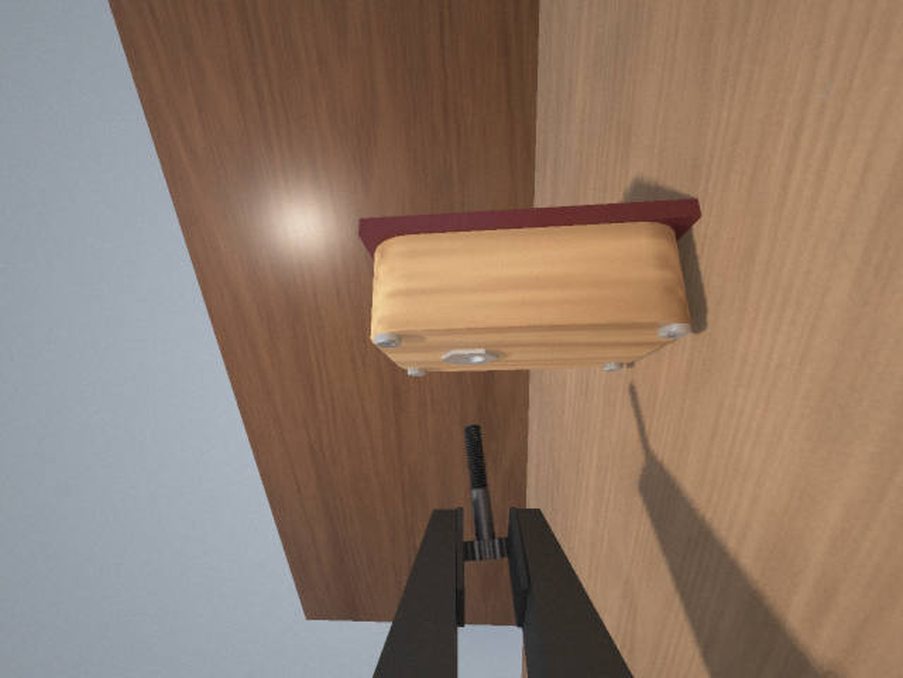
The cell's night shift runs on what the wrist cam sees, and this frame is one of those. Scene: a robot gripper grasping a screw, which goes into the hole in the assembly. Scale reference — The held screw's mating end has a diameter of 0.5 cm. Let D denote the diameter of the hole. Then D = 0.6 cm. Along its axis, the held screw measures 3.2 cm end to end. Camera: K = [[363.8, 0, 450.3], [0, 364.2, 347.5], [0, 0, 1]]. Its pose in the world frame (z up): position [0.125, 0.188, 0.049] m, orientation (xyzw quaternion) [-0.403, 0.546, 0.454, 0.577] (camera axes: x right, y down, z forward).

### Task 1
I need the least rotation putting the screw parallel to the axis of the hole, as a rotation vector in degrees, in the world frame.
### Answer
[0, 6, -12]

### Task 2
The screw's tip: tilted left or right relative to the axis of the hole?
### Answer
Left

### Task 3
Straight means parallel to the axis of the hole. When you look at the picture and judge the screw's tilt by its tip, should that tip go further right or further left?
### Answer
The tip should go further right.
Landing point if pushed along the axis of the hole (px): (470, 361)
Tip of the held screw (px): (472, 426)

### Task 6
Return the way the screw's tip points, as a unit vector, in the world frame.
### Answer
[0.98, 0.19, 0.10]

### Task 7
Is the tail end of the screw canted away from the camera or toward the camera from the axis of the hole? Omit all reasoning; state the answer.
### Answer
Toward

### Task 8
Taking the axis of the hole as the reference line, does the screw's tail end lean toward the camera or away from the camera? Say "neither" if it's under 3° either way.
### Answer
Toward
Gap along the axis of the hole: 18.8 mm
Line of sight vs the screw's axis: 75.6°
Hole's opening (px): (469, 359)
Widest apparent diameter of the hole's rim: 21 px
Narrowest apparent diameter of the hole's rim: 5 px
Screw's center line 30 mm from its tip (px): (486, 547)

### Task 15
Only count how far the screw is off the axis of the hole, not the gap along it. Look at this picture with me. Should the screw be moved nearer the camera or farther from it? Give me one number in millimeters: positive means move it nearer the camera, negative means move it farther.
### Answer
+3.1 mm

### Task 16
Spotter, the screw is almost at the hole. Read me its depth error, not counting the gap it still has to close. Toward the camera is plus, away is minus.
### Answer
-3.1 mm

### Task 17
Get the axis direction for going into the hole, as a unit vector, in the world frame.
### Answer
[1.00, -0.01, 0.00]
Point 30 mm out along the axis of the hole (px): (472, 469)
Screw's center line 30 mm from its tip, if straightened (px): (474, 544)

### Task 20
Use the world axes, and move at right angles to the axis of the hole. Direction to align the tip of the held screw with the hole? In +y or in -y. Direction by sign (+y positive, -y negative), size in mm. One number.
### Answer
-3.1
